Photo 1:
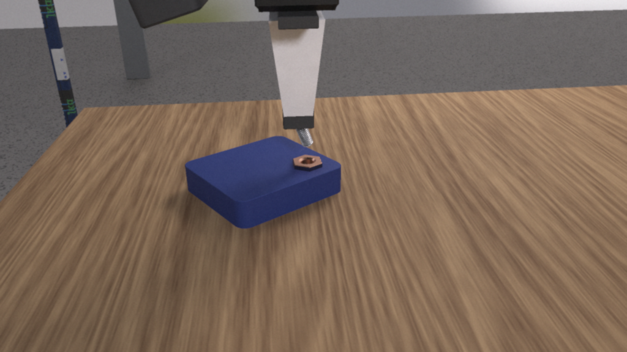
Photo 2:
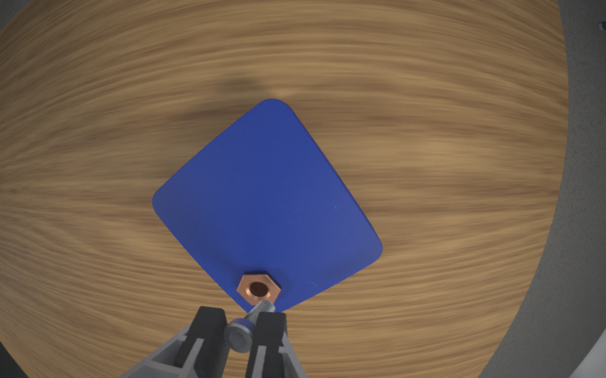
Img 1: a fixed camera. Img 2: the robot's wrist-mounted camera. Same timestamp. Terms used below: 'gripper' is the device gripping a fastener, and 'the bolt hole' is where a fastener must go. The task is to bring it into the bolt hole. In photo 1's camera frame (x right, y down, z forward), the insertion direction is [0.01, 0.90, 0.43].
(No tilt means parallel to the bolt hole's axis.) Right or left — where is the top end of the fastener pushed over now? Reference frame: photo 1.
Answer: It is pushed over to the left.
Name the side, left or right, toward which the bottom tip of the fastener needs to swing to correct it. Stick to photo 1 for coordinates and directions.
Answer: left
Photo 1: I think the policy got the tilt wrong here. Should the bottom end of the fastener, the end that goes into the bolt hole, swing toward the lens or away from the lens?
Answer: toward
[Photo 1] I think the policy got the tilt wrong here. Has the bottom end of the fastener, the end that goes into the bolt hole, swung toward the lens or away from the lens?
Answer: away
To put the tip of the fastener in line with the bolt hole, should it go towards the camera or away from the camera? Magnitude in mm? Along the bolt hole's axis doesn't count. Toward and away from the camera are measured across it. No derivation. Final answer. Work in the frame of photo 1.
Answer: towards, 5 mm
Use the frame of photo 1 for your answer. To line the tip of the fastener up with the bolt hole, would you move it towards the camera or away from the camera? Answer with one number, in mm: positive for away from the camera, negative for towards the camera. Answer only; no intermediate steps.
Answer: -5
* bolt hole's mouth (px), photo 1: (307, 160)
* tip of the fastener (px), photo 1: (307, 143)
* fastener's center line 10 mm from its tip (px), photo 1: (303, 131)
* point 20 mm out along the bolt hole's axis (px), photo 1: (306, 132)
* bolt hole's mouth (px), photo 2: (258, 291)
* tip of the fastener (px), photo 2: (266, 307)
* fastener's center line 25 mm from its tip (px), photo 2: (241, 335)
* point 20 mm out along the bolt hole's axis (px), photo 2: (250, 321)
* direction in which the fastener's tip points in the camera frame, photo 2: [0.22, 0.02, 0.98]
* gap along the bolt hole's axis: 10 mm
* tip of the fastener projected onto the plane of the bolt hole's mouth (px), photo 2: (269, 293)
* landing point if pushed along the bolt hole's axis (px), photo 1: (308, 157)
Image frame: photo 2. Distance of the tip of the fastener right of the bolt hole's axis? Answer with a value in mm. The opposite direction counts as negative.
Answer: +5
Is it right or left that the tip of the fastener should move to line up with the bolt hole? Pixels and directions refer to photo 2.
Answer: left
